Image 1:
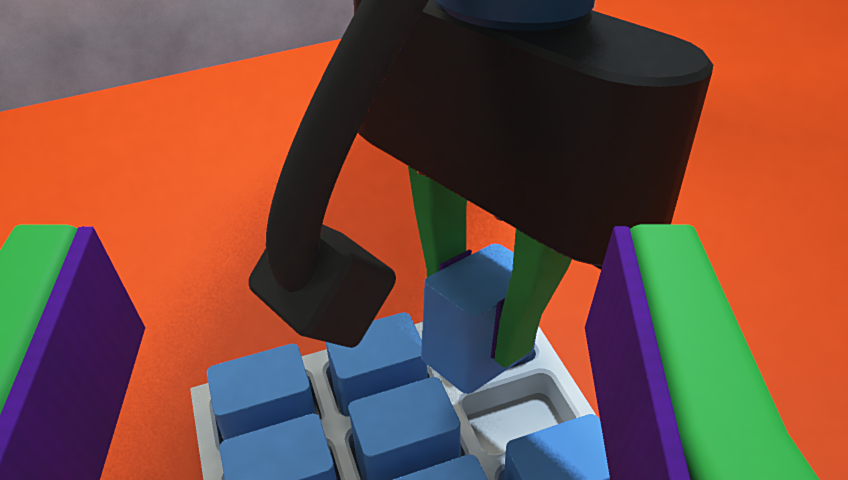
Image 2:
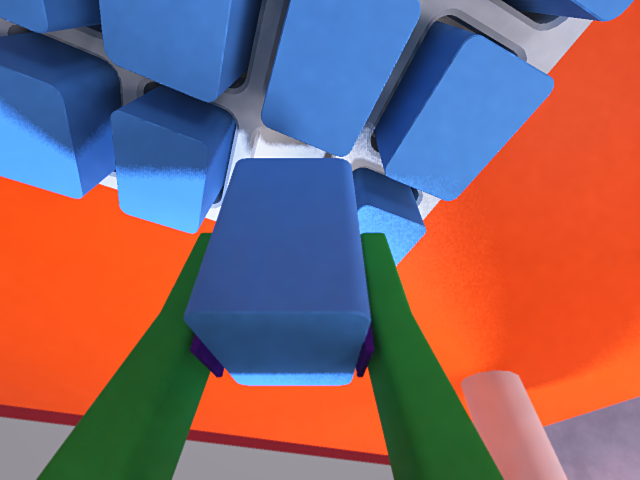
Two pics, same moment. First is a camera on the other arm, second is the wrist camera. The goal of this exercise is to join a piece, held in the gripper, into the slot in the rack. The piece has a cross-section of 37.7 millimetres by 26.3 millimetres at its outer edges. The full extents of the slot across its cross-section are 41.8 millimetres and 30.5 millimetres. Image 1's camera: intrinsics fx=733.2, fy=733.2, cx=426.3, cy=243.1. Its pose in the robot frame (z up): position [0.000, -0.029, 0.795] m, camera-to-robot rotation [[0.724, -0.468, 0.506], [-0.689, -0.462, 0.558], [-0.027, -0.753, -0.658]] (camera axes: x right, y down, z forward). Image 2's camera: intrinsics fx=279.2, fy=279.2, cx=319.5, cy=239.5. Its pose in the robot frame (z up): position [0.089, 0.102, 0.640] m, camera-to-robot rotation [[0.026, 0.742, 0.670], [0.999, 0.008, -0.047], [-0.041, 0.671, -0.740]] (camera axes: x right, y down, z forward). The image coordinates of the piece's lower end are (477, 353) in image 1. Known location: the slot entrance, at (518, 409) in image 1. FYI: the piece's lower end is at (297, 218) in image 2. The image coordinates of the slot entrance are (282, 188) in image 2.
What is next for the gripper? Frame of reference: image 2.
Swing the piece's back end 4° left and 6° to the near side, pivoting on its leading end. Turn it 22° clockwise, as seen from its back end. Shift the piece 6.8 mm left and 16.3 mm to the far side. Then push it straight in.
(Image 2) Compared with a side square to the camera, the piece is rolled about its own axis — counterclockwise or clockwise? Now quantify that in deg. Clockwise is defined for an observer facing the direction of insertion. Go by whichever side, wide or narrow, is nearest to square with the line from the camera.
counterclockwise, 6°
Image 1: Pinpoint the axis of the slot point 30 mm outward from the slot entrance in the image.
(522, 362)
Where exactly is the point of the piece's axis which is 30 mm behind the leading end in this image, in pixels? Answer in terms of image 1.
(484, 291)
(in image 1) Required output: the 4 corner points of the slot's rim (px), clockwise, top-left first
(457, 396), (547, 367), (581, 423), (486, 455)
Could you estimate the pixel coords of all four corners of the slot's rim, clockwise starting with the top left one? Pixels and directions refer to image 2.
(258, 124), (338, 158), (300, 235), (235, 214)
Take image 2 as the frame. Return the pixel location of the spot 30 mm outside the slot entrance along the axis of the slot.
(269, 238)
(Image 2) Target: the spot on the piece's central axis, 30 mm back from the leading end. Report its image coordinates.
(289, 326)
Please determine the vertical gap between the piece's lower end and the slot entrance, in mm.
37.5 mm
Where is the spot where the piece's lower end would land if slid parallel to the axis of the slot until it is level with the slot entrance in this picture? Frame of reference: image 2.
(307, 156)
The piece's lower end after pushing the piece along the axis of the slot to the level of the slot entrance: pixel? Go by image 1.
(476, 413)
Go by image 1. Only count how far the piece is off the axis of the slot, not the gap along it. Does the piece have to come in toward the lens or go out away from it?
out
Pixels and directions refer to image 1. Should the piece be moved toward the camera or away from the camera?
away from the camera
